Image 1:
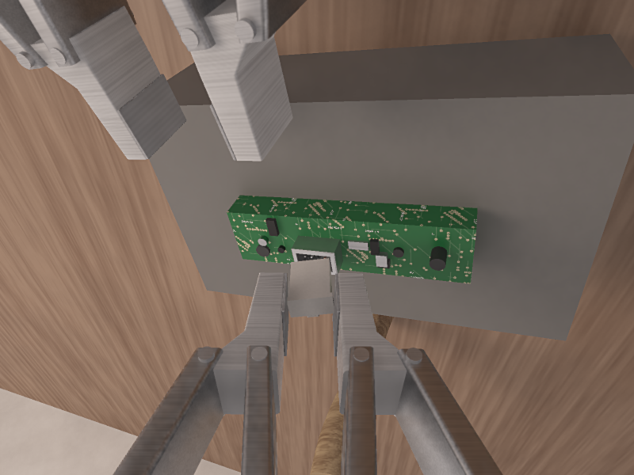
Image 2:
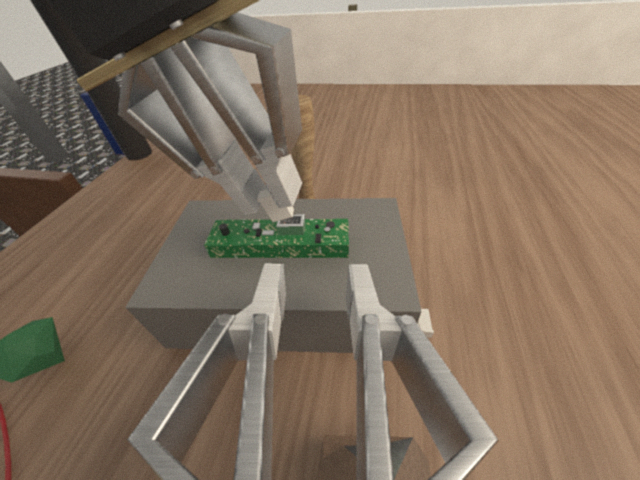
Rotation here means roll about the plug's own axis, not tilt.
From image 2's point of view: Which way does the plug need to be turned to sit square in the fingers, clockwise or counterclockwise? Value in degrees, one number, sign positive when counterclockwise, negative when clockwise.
-8.8
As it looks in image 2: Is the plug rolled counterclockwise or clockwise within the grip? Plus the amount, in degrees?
8.8 degrees counterclockwise
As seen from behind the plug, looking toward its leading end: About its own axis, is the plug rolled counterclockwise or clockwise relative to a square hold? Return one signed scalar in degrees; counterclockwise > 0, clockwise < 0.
8.8
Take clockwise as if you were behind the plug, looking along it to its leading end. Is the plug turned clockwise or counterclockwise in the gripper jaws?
Counterclockwise
